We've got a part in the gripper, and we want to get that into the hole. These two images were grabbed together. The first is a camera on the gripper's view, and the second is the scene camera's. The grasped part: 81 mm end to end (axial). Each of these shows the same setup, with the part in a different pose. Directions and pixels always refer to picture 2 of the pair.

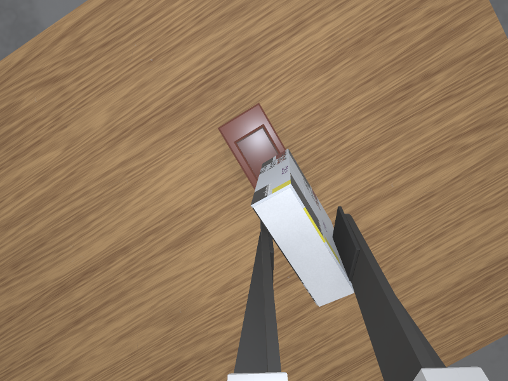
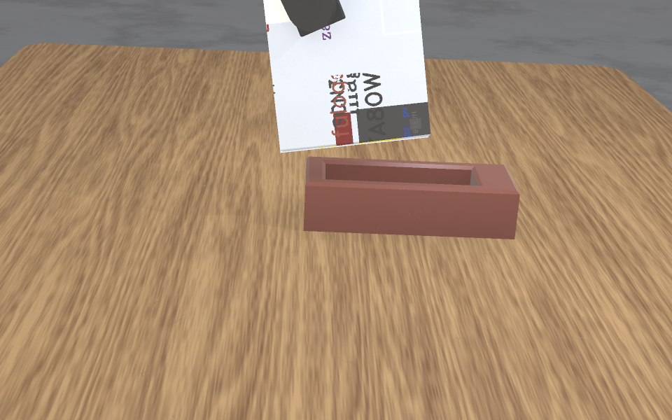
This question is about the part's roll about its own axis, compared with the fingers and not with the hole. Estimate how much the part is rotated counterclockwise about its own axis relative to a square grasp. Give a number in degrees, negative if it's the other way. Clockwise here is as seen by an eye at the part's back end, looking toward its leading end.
30.5
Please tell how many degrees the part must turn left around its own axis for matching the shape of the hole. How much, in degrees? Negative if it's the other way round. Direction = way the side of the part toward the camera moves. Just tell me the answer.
0.8
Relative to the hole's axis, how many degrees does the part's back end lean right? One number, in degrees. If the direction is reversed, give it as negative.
-9.3
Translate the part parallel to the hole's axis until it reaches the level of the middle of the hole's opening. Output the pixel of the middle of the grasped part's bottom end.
[352, 176]
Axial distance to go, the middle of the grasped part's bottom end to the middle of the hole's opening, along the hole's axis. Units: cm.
1.58 cm

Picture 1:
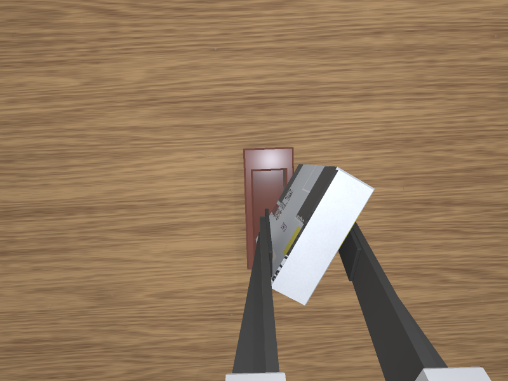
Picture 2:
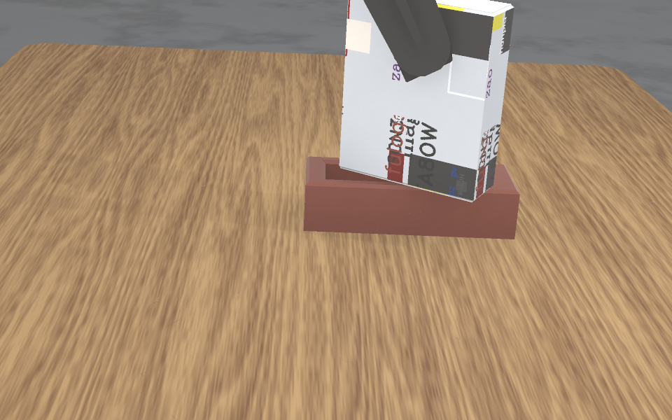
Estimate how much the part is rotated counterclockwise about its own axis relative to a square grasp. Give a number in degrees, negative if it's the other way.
-31.1
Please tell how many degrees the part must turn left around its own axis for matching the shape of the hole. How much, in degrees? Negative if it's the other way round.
-31.1
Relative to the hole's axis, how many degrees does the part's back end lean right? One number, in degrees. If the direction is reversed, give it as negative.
0.2
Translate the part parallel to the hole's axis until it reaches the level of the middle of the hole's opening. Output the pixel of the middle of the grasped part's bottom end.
[414, 183]
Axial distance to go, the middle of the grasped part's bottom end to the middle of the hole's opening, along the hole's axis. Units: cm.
0.25 cm
